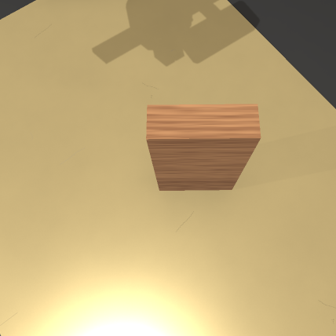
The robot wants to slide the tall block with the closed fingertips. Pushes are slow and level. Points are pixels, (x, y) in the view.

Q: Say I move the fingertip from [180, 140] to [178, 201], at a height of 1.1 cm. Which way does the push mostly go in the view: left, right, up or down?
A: down

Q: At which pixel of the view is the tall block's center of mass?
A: [198, 156]

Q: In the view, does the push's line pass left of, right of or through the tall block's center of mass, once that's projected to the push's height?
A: Left of it

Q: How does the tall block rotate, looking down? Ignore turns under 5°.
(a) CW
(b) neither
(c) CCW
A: c
